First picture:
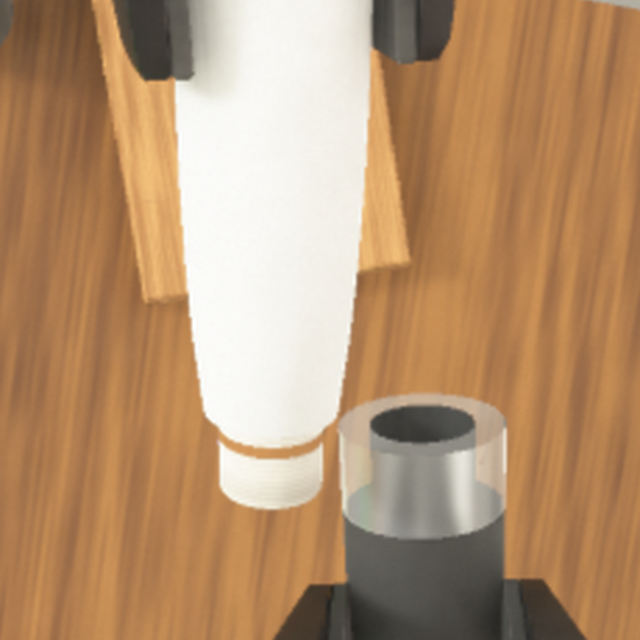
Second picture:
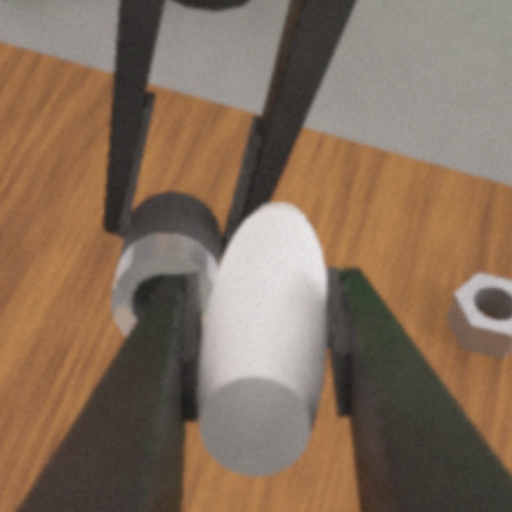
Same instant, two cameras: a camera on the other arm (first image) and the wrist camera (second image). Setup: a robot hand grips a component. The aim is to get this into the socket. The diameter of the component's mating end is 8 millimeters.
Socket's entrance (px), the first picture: (422, 423)
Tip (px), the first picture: (270, 485)
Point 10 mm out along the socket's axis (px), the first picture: (419, 309)
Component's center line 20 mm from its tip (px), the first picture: (272, 234)
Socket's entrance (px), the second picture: (165, 304)
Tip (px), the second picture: (278, 231)
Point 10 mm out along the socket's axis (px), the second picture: (161, 338)
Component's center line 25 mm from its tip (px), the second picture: (270, 299)
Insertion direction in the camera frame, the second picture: [0.00, -0.47, 0.88]
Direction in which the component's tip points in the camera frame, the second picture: [0.06, -0.40, 0.91]
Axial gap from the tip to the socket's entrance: 0.5 mm
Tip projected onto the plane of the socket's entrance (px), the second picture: (277, 229)
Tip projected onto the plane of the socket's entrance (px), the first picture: (271, 492)
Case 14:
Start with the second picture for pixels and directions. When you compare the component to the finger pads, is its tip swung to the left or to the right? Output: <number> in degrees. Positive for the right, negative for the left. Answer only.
+3
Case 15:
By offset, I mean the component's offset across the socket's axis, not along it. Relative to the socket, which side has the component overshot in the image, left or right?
Right
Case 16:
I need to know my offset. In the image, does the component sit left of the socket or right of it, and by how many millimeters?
Right of it, 14.4 mm
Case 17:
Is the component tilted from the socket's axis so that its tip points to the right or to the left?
Right
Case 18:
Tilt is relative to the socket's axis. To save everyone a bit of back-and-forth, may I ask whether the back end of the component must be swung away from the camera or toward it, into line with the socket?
Away
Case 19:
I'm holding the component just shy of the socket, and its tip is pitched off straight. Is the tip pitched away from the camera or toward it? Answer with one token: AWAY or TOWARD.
AWAY
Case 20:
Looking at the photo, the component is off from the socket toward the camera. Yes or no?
Yes
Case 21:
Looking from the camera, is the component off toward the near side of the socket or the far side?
Near side
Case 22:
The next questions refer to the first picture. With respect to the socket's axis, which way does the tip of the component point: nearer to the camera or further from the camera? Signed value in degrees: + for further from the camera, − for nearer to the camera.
+4
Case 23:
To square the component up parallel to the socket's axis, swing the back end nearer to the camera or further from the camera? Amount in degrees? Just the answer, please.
4° further
